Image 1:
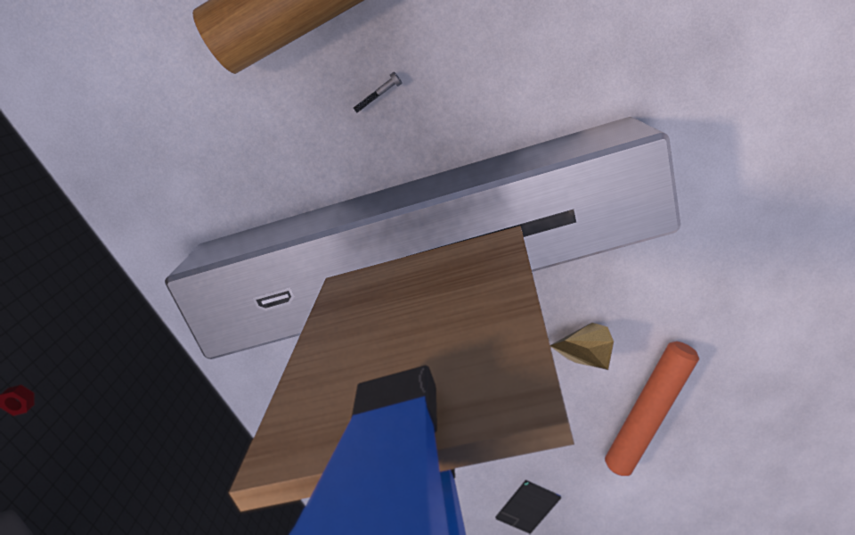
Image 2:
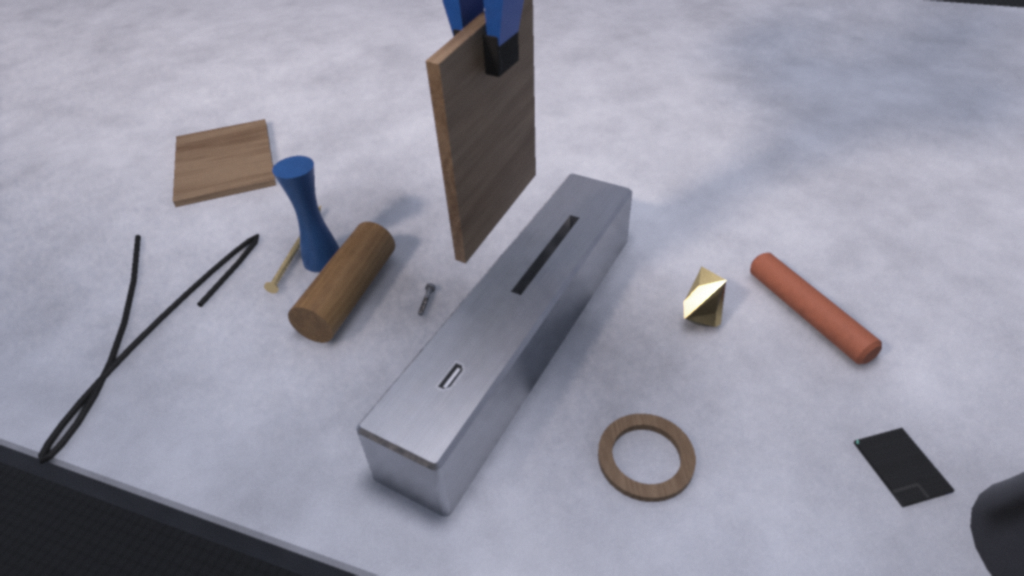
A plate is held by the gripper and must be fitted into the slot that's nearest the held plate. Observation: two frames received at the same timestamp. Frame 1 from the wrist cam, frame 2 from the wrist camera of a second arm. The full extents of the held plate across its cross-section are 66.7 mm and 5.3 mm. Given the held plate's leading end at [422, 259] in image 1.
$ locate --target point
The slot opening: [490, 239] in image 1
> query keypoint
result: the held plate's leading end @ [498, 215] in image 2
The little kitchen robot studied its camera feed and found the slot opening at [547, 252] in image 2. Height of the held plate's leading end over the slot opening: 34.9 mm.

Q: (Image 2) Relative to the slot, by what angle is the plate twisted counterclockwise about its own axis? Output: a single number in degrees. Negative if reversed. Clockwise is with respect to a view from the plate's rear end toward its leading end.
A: 1
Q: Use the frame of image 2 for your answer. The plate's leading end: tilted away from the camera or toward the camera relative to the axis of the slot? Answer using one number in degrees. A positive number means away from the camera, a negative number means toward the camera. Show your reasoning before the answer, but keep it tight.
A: If it were straight, the plate would be seen about 53° from end-on
It's seen about 49° from end-on
Its rear end leans 53 - 49 = 4° toward the camera, so its leading end points away from the camera
=> 4
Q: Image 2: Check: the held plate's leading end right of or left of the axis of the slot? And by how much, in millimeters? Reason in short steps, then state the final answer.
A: Leading end at [498, 215], slot at [547, 252]
Gap along the axis ≈ 34.9 mm
Pushed straight in, it lands at [502, 271]
Its miss has a component of 45.9 px left
Scale that way ≈ 2.0 px/mm
Offset = 45.9 / 2.0 = 23.0 mm
=> Left, 23.0 mm
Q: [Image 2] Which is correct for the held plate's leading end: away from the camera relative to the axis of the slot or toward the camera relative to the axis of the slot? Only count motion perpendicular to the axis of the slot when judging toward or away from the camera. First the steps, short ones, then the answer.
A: Image 2: leading end at [498, 215], slot at [547, 252]
Image 1: leading end at [422, 259], slot at [490, 239]
Let g be the gap along the axis, d the offset away from image 2's camera, and s the offset to the right in image 2
s ≈ -23.0 mm
In image 2 it looks 17.1 mm out along the axis: 0.76 g + 0.65 d + 0.03 s = 17.1
In image 1 it looks -22.9 mm across the axis (right is positive): 0.88 d + 0.48 s = -22.9
Solving: g = 34.9 mm, d = -13.5 mm
=> Toward
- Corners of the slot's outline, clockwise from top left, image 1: [405, 256], [573, 208], [576, 222], [409, 269]
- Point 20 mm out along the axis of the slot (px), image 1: [495, 259]
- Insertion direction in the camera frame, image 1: [-0.01, -0.40, 0.92]
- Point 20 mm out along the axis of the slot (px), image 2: [547, 221]
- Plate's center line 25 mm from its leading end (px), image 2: [494, 170]
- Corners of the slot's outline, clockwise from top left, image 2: [570, 214], [579, 217], [520, 295], [510, 291]
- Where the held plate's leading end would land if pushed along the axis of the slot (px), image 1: [423, 224]
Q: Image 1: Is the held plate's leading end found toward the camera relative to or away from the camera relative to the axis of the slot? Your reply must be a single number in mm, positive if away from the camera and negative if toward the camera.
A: -10.1
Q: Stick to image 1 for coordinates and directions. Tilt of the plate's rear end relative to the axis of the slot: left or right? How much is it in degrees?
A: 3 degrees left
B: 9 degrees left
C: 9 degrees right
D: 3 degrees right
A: A
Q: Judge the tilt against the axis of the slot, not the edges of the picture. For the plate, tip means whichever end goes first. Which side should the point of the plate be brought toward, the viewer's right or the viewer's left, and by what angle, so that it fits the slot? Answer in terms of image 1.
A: The viewer's left, 3°
